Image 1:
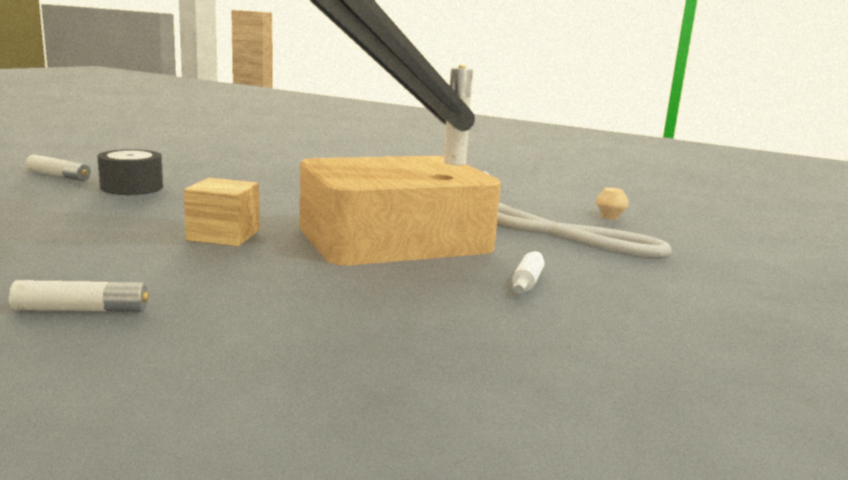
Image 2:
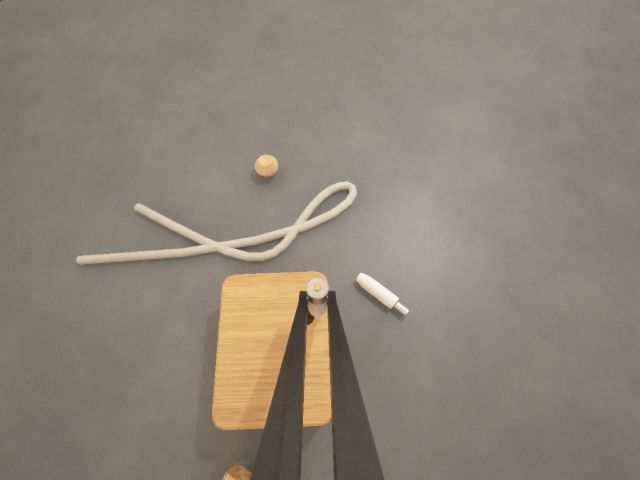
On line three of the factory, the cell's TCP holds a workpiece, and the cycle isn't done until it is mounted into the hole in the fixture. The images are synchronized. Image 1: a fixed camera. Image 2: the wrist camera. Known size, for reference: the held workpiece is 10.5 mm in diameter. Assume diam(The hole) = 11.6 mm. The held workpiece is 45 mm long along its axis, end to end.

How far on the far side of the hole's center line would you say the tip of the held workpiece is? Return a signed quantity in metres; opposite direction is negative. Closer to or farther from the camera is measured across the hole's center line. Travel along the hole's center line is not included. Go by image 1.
-0.0057
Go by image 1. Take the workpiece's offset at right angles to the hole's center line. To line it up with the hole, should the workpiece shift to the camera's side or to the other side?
the other side
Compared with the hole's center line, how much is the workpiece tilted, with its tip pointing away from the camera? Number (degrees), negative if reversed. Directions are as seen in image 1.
0
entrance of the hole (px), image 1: x=441, y=177
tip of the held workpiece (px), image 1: x=454, y=163
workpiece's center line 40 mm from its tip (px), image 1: x=461, y=76
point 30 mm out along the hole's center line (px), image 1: x=446, y=114
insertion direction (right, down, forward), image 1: [-0.06, 0.95, 0.30]
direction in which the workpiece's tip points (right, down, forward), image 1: [-0.06, 0.95, 0.30]
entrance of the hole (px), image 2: x=305, y=315
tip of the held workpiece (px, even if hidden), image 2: x=317, y=308
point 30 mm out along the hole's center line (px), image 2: x=303, y=304
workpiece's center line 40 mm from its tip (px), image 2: x=317, y=289
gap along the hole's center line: 0.0084 m
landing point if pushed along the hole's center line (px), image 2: x=317, y=311
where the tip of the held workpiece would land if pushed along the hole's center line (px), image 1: x=453, y=180
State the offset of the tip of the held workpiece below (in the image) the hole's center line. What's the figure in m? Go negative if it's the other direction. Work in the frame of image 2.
-0.0029
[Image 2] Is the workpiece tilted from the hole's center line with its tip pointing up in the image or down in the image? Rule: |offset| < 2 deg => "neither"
neither
